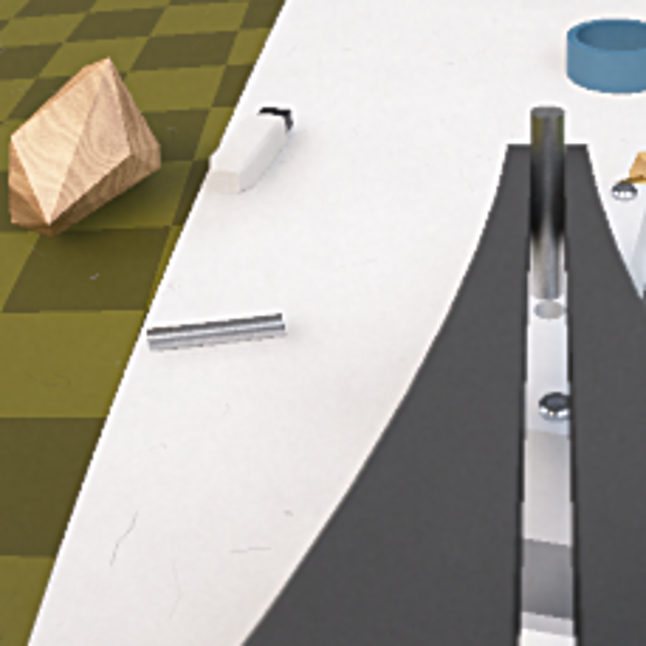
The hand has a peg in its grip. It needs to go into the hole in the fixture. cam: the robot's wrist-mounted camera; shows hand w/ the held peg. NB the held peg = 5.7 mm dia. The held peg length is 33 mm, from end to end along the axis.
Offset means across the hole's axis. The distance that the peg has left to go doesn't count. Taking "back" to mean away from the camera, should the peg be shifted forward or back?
back
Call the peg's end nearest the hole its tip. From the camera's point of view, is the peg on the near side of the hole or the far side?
The near side.
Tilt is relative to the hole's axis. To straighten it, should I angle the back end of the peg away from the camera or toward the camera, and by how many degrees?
Toward the camera, 5 degrees
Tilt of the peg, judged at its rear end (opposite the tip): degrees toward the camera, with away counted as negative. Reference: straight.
-5°
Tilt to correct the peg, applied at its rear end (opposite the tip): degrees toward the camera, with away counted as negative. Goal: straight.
5°
